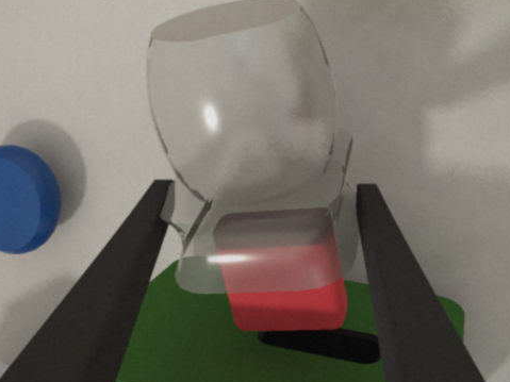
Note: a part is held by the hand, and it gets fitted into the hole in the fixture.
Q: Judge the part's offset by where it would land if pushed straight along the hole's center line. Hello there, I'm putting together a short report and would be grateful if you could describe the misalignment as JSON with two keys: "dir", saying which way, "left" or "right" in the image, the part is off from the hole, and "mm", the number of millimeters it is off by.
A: {"dir": "left", "mm": 7}
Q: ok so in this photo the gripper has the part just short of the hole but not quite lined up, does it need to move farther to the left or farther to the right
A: farther to the right
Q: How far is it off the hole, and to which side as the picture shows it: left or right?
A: 7 mm to the left
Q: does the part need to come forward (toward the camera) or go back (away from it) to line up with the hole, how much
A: back, 1 mm
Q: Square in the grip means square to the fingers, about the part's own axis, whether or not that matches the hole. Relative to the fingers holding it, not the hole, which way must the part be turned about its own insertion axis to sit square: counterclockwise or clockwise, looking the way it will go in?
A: Counterclockwise
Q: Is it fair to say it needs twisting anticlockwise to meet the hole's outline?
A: No
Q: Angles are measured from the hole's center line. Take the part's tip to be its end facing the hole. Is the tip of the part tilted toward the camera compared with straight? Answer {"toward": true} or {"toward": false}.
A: {"toward": false}
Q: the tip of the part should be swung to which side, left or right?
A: left
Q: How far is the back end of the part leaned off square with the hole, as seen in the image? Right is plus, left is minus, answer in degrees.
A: -12°
